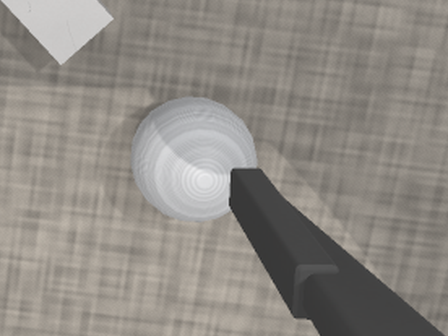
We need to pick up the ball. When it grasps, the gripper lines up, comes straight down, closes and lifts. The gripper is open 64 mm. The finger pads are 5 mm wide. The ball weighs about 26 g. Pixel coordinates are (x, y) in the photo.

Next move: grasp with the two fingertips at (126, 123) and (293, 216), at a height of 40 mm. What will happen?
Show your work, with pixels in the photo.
Way in: clear.
The fingers overlap it by 3 mm from their tips.
They meet a corner or a slope.
That's too steep for friction to hold.
Answer: It slips out of the fingers as they lift.
